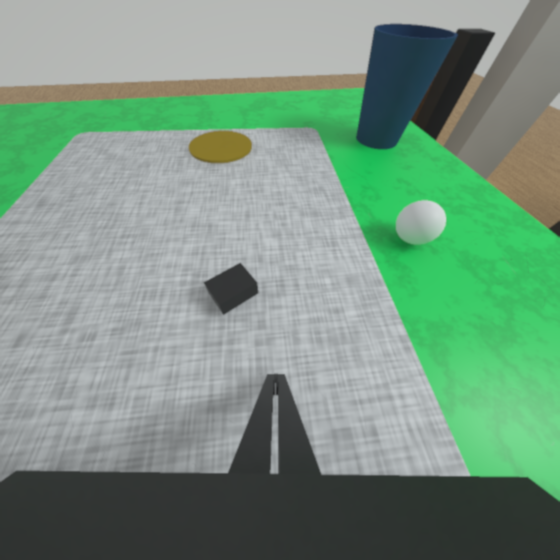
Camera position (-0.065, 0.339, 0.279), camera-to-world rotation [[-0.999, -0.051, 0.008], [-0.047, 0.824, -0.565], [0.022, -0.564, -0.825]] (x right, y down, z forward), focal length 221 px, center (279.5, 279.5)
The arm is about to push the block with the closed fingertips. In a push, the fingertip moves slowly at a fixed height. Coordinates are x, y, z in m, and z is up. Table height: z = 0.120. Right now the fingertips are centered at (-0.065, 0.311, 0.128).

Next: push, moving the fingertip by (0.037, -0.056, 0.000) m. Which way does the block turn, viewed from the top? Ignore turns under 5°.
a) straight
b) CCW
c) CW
c
